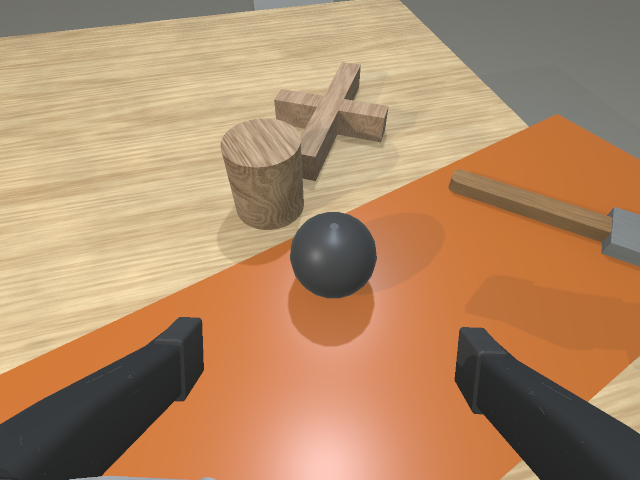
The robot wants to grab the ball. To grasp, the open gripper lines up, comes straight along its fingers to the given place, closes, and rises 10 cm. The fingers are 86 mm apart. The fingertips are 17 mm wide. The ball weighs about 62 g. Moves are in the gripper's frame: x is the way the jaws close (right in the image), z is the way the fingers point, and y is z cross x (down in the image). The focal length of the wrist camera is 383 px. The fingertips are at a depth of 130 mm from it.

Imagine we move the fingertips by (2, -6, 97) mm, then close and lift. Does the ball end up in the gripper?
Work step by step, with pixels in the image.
Open fingertips: (261, 260) and (408, 265)
Their height above the table: 54 mm
Way in: clear.
Between the pads: nothing. They close 5 mm short of it.
Answer: No.

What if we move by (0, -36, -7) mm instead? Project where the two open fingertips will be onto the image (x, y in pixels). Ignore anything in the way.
(191, 246) and (474, 255)

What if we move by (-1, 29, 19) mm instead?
(218, 390) and (432, 399)

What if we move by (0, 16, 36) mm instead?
(231, 341) and (427, 348)

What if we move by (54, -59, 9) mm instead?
(366, 173) and (629, 179)

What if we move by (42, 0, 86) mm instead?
(329, 277) and (484, 282)

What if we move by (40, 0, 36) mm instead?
(322, 310) and (523, 317)

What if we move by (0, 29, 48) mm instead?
(238, 355) and (419, 362)

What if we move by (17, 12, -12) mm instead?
(244, 399) and (518, 410)
